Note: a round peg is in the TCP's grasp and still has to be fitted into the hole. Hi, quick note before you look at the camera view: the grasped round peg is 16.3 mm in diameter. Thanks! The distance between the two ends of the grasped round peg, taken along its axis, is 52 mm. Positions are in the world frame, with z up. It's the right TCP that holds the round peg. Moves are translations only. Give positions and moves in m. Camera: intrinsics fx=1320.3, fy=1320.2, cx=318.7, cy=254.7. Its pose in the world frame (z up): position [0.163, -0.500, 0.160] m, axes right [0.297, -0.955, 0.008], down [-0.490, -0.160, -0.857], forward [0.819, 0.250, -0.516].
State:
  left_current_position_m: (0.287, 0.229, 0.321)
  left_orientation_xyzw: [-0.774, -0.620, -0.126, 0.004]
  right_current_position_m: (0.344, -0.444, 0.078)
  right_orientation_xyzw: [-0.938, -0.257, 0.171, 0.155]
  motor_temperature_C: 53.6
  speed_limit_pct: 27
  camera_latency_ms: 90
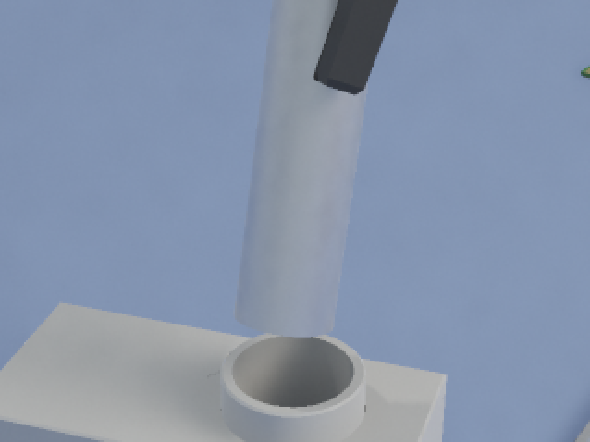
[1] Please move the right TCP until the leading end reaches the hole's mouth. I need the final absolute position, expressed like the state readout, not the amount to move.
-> (0.345, -0.445, 0.068)
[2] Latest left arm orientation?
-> [-0.774, -0.620, -0.126, 0.004]
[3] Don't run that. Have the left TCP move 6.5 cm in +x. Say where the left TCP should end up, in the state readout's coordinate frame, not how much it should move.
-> (0.352, 0.229, 0.321)
